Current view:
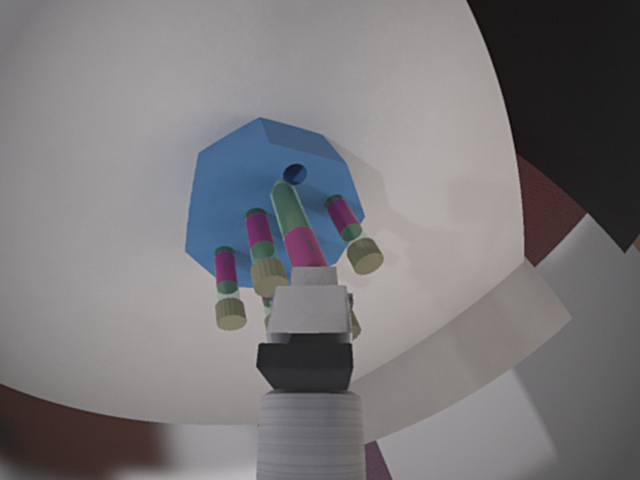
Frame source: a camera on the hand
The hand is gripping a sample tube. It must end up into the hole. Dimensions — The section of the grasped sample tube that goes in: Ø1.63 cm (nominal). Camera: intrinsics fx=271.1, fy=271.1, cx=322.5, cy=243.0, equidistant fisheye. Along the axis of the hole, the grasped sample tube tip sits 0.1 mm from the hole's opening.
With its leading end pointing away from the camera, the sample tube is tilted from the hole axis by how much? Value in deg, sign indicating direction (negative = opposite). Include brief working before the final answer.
If it were straight, the sample tube would be seen about 33° from end-on
It's seen about 33° from end-on
Its back end leans 33 - 33 = 0°
Answer: 0
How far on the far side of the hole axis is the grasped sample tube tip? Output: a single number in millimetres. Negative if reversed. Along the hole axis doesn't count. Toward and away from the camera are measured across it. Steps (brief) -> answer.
Leading end at [278, 181], hole at [295, 174]
Gap along the axis ≈ 0.1 mm
Pushed straight in, it lands at [278, 181]
Its miss has a component of 0.1 px away from the camera
Scale that way ≈ 1.22 px/mm
Offset = 0.1 / 1.22 = 0.1 mm
Answer: 0.1
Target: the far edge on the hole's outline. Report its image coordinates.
[298, 184]
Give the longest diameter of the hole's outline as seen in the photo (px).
25 px
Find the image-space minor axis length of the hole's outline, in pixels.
21 px
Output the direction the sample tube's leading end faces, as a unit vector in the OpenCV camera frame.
[-0.31, -0.68, 0.66]
